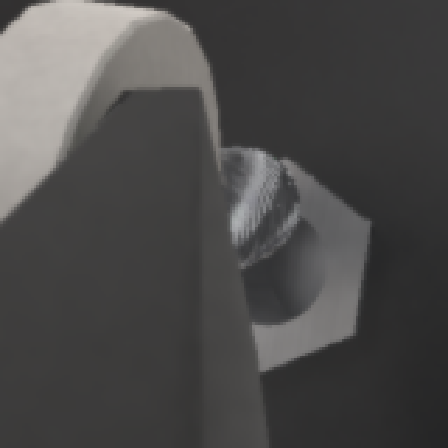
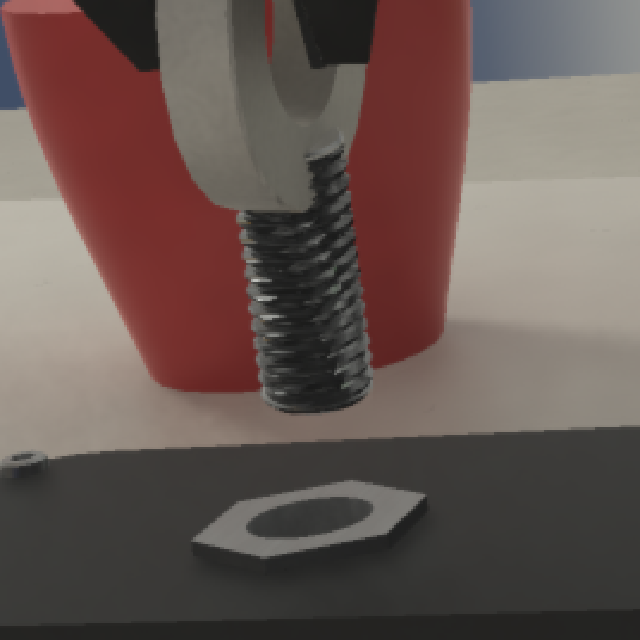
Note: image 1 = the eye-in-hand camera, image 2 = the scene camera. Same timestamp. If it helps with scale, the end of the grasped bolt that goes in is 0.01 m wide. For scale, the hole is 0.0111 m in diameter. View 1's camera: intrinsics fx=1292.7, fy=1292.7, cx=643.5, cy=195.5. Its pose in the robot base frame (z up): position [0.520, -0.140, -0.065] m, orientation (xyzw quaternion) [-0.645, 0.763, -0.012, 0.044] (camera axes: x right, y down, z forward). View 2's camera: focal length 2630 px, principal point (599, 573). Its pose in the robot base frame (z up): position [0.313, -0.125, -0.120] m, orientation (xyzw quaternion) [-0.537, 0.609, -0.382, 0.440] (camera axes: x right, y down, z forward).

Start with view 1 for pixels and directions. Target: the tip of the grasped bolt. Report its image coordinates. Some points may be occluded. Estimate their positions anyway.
(245, 202)

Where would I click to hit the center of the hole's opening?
(268, 266)

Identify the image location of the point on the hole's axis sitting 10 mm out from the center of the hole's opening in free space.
(229, 263)

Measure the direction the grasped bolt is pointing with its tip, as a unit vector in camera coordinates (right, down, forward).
[-0.03, -0.09, 1.00]

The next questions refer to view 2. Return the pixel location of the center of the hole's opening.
(309, 517)

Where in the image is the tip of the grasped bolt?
(318, 392)

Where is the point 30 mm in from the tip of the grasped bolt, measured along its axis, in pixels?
(274, 57)

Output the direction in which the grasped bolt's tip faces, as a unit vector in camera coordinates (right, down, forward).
[0.07, 0.87, 0.48]

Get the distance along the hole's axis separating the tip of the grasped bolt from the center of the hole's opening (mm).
9.6 mm

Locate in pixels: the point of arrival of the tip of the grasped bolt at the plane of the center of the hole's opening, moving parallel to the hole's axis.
(335, 497)

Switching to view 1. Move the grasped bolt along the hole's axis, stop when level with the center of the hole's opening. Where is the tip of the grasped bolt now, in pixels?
(281, 210)

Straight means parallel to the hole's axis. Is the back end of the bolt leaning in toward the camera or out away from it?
toward

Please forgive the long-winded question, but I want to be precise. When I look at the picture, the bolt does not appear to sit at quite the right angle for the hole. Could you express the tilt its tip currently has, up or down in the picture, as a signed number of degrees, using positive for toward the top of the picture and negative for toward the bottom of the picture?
+9°

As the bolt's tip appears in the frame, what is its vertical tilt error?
Tip tilted up

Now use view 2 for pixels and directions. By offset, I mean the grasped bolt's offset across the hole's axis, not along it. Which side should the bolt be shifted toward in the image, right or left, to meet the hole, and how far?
Left, 2.5 mm

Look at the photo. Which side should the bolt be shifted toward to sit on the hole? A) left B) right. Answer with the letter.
A

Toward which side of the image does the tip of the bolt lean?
Left
